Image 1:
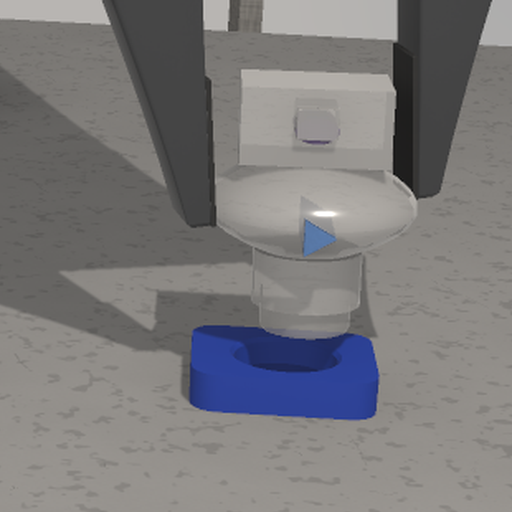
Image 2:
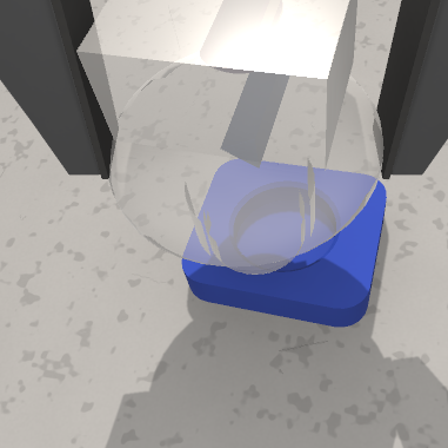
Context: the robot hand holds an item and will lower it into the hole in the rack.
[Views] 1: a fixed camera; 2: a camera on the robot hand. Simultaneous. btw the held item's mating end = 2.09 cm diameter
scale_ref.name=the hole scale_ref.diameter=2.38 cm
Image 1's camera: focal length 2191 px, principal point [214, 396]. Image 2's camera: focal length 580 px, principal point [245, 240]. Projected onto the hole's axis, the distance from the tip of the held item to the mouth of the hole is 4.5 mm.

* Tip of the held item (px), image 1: [303, 327]
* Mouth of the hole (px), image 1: [286, 354]
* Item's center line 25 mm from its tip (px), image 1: [309, 221]
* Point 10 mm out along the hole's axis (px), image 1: [289, 312]
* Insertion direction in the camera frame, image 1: [-0.06, 0.94, 0.33]
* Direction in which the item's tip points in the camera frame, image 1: [-0.04, 0.95, 0.30]
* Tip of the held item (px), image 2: [257, 234]
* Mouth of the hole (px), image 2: [284, 224]
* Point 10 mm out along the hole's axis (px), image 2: [281, 196]
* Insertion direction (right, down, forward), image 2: [0.12, 0.57, 0.82]
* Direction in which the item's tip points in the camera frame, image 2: [0.10, 0.54, 0.84]
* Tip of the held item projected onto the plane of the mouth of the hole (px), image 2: [259, 246]
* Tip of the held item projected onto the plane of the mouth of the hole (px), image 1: [302, 345]
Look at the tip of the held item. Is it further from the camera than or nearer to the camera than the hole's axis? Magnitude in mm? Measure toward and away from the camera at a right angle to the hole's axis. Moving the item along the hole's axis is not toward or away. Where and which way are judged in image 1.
7.2 mm further
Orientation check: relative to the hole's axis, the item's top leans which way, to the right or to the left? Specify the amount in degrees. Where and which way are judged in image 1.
1.6 degrees left
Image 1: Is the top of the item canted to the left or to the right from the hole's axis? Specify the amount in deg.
1.6 degrees left
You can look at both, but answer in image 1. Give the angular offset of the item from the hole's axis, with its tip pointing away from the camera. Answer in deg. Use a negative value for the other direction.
-1.7
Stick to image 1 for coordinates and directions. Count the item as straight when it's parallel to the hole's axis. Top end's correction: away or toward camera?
toward
